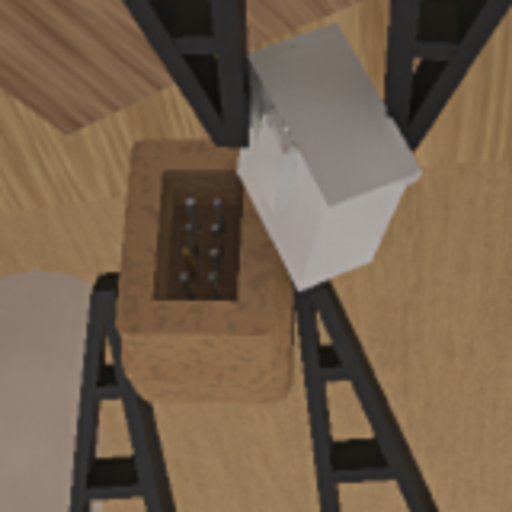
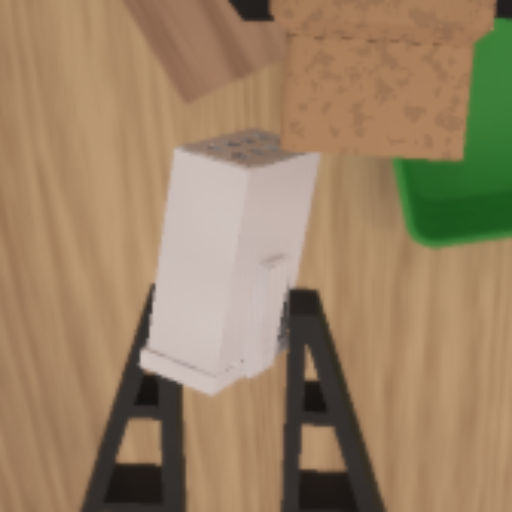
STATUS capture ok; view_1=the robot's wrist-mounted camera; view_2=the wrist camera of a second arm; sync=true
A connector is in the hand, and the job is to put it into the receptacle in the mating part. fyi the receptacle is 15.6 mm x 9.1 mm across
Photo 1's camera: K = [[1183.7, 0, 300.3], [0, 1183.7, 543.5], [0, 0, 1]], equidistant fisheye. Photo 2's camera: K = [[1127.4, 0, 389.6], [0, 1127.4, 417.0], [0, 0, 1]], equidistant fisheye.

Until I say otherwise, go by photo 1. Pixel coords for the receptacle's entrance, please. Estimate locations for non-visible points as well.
[199, 233]

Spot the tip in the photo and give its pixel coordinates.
[303, 216]

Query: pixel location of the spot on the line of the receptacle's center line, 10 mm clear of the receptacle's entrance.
[189, 194]

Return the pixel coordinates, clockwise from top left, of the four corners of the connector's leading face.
[237, 172], [308, 145], [370, 262], [298, 292]

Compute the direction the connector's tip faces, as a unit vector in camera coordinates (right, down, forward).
[-0.11, 0.13, 0.99]

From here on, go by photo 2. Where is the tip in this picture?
[251, 145]

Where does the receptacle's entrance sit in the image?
[365, 125]

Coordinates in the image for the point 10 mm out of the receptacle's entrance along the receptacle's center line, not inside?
[358, 220]

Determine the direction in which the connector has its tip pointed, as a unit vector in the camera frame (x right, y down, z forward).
[0.20, -0.87, -0.45]

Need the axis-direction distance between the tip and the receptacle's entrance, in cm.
0.3 cm

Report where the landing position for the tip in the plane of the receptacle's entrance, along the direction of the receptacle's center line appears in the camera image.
[252, 118]

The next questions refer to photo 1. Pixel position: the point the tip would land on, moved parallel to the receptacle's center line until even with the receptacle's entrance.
[304, 227]

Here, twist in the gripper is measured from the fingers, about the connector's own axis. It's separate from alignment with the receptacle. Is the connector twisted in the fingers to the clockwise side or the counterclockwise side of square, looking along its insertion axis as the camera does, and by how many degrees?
the counterclockwise side, 28 degrees

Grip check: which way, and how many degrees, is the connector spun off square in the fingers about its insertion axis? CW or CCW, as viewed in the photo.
CCW 28°

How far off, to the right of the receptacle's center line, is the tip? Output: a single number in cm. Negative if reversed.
1.1

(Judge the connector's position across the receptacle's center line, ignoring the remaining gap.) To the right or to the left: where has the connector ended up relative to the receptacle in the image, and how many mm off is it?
To the right, 11 mm

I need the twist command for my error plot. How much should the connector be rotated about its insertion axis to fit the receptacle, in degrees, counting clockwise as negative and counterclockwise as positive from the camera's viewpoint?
-28°

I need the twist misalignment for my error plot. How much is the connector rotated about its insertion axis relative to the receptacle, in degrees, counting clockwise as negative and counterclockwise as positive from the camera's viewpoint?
28°

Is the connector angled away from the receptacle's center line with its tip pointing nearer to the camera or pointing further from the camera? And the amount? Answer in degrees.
Further, 2°

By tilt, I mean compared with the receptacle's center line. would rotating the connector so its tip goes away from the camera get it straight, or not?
no

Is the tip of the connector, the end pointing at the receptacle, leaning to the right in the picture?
No

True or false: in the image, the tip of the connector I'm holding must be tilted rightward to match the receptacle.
True
